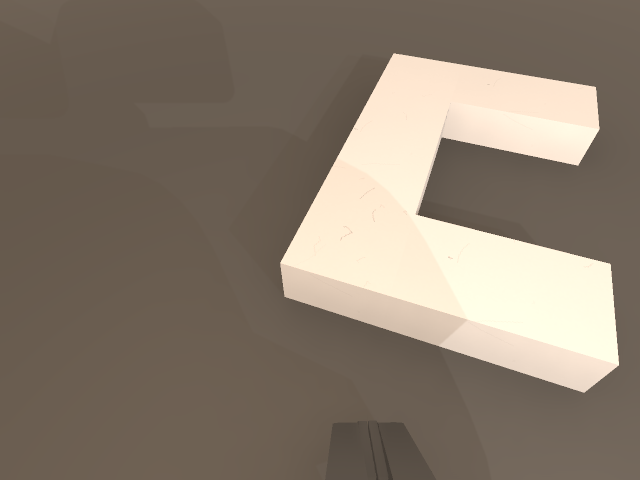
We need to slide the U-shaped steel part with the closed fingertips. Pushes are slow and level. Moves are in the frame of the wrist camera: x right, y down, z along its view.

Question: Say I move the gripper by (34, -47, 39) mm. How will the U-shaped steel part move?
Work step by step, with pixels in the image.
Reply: The push goes from (366, 434) to (461, 228).
In the image, it goes mostly up.
The center of mass is at (441, 171). Projected to the push's height, it's at (439, 178).
The push's line passes right of the center of mass.
Pushing up, right of the center of mass, turns it counterclockwise.
Answer: It slides, and turns counterclockwise by about 10° (seen from above).

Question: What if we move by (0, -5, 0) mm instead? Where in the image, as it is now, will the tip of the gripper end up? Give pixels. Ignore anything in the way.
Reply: (366, 411)

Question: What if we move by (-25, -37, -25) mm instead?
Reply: (232, 278)

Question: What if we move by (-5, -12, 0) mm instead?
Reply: (343, 380)

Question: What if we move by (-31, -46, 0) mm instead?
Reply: (226, 229)
